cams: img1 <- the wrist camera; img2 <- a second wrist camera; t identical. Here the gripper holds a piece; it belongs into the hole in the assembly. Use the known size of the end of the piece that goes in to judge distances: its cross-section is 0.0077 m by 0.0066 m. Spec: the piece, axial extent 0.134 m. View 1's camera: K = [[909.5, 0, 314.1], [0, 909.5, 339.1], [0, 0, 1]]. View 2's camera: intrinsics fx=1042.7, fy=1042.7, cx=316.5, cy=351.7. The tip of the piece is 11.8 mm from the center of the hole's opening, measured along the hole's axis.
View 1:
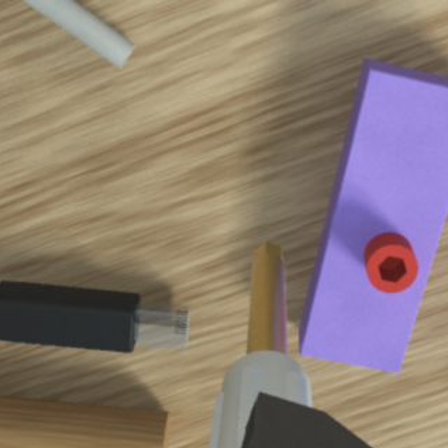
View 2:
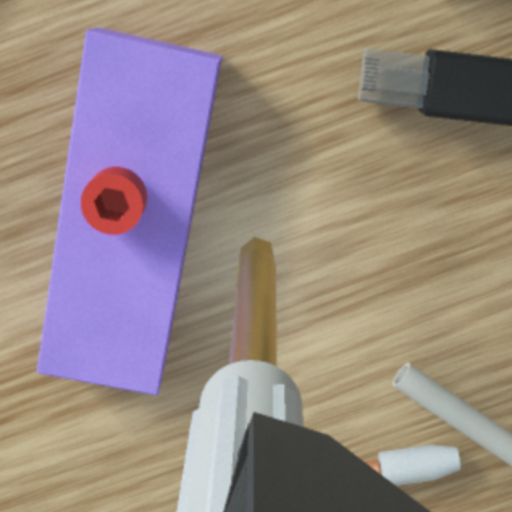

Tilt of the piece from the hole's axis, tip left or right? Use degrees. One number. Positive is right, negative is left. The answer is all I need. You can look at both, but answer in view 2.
1
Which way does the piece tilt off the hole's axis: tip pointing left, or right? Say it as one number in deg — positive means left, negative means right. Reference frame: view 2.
-1
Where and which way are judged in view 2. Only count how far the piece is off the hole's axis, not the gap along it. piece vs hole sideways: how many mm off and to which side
32.0 mm, right
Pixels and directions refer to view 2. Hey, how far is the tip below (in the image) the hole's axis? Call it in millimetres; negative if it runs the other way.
8.4
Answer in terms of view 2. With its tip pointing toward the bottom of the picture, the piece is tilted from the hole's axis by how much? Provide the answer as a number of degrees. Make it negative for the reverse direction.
-3
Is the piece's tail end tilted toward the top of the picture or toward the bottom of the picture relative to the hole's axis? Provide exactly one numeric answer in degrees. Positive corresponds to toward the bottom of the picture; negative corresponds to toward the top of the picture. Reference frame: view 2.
3
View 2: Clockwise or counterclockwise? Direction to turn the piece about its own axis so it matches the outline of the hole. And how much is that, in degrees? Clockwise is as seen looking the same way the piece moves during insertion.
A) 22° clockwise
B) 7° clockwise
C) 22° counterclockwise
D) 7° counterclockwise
D
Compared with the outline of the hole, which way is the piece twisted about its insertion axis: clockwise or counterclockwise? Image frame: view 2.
It's twisted clockwise.
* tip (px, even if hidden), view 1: (268, 255)
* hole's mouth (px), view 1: (392, 269)
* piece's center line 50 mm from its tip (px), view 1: (267, 332)
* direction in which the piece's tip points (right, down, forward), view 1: [-0.04, -0.38, 0.92]
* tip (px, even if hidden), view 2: (257, 253)
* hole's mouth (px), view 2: (111, 204)
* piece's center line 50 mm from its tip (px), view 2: (254, 339)
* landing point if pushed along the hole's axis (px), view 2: (257, 240)
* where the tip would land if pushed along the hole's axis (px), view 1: (269, 239)
